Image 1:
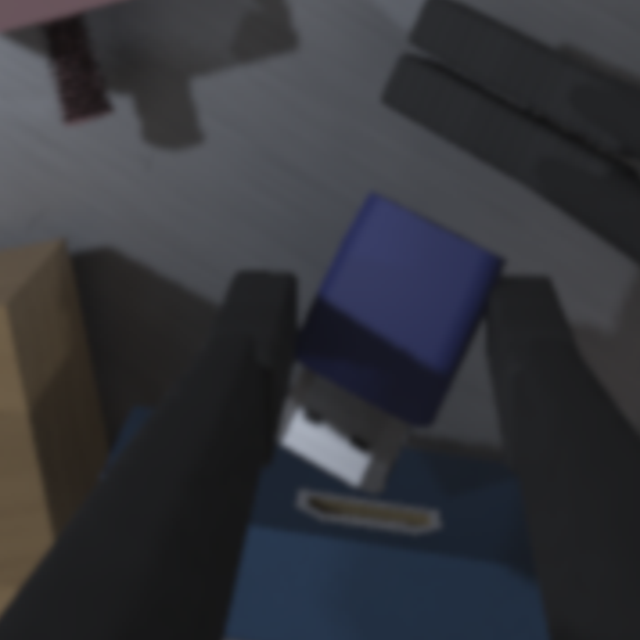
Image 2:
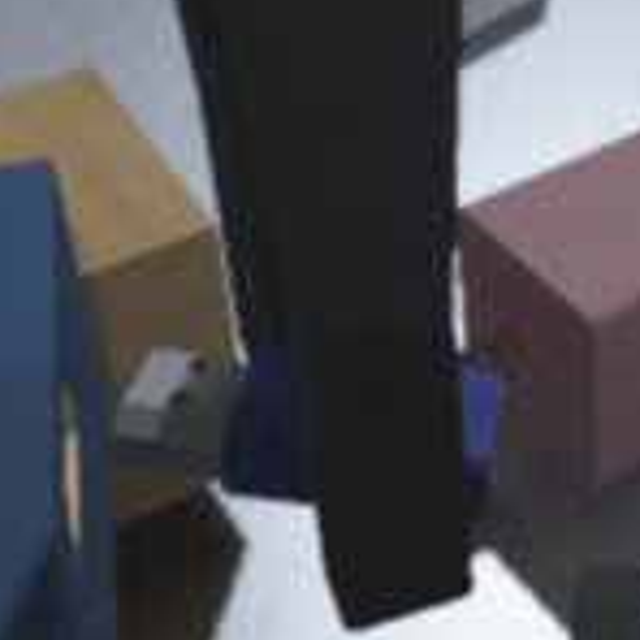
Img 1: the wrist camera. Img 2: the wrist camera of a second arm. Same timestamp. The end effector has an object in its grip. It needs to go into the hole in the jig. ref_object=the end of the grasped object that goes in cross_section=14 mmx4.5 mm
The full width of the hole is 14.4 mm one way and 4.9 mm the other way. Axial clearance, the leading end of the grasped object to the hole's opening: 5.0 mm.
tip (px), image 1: (323, 464)
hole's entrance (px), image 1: (368, 513)
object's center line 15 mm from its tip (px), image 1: (381, 343)
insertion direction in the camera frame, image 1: [-0.16, 0.99, 0.03]
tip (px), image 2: (133, 398)
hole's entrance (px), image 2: (71, 464)
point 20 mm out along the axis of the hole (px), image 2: (325, 421)
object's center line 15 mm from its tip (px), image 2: (315, 423)
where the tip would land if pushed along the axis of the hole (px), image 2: (70, 409)
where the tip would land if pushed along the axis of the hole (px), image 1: (316, 507)
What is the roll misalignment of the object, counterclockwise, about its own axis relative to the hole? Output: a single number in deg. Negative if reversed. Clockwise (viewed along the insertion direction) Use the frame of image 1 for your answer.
-17.2
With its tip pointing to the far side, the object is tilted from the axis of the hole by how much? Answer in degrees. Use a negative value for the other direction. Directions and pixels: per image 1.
-8.4
